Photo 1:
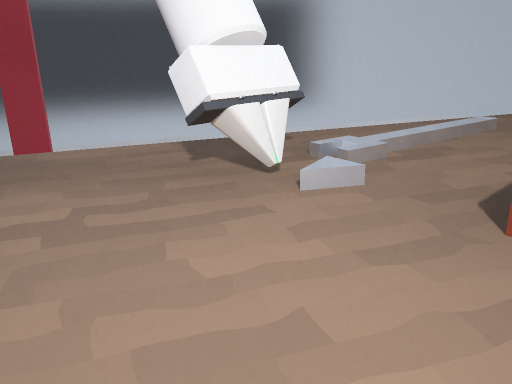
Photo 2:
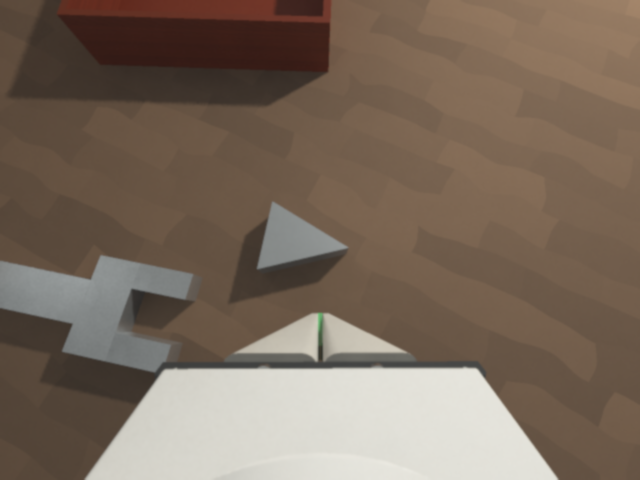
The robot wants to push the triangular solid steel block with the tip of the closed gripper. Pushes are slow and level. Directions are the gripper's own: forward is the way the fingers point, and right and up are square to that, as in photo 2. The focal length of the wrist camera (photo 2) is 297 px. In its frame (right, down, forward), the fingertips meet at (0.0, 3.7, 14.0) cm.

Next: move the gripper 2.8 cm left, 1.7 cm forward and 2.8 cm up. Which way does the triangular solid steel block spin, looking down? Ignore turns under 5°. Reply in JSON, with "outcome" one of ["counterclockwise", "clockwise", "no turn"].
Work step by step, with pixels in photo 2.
The push goes from (320, 319) to (264, 251).
In photo 2, it goes mostly up.
The center of mass is at (293, 242).
The push's line passes left of the center of mass.
Pushing up, left of the center of mass, turns it clockwise.
Answer: {"outcome": "clockwise"}
